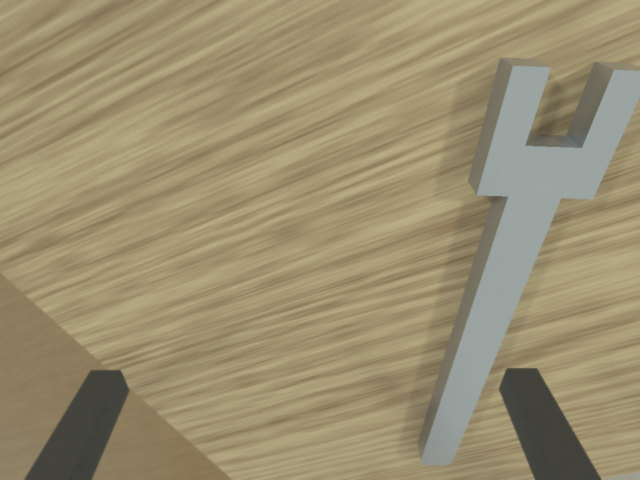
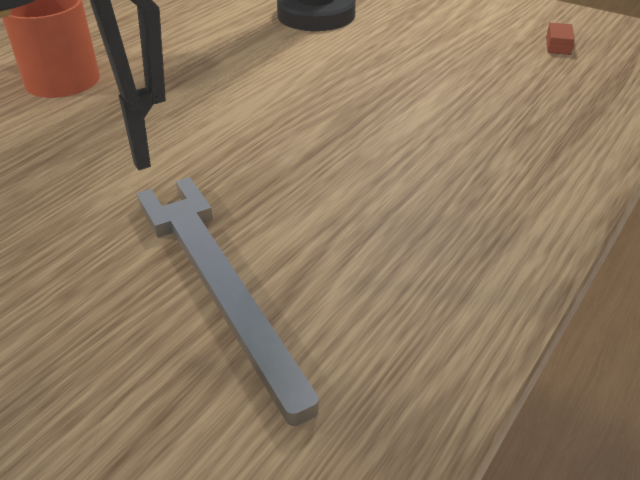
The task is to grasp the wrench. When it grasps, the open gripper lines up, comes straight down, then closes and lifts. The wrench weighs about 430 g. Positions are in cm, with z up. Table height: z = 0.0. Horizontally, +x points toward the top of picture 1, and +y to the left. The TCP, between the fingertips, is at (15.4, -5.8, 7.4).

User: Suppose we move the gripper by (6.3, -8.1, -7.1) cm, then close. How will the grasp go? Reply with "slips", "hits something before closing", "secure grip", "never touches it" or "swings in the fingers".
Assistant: swings in the fingers

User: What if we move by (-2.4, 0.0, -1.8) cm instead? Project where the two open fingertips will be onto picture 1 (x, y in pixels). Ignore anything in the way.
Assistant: (165, 379) and (464, 377)

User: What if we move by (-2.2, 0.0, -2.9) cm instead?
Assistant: (173, 349) and (457, 348)
